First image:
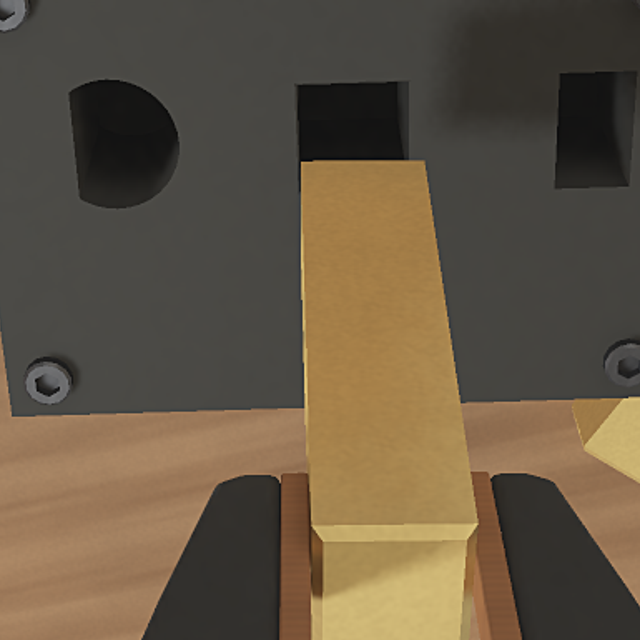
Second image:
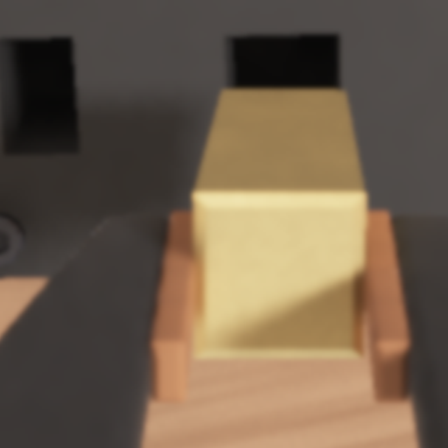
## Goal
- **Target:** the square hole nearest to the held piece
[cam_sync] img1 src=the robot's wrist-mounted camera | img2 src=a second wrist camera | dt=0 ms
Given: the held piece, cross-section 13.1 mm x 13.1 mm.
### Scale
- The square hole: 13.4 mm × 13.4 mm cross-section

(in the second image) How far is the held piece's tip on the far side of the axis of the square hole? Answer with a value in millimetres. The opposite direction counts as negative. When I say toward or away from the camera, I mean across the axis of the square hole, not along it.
0
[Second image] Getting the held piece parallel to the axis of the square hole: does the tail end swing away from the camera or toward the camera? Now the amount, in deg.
Away, 7.6°
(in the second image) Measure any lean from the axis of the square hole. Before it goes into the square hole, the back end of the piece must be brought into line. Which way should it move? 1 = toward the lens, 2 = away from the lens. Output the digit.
2
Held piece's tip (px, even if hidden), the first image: (361,211)
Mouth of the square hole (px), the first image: (353,138)
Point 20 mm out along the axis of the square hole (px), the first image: (359,198)
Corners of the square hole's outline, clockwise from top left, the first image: (296,85), (409,82), (409,189), (300,192)
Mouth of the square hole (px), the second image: (283,90)
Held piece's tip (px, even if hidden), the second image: (283,149)
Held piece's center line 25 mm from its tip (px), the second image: (282,191)
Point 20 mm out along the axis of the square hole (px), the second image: (283,137)
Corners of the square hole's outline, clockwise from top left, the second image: (225,36), (338,33), (340,142), (229,145)
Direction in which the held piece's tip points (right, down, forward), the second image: [0.01, -0.20, 0.98]
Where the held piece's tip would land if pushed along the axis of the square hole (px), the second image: (283,91)
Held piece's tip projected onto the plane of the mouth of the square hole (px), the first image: (354,137)
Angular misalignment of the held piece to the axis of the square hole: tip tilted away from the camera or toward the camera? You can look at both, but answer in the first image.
Toward
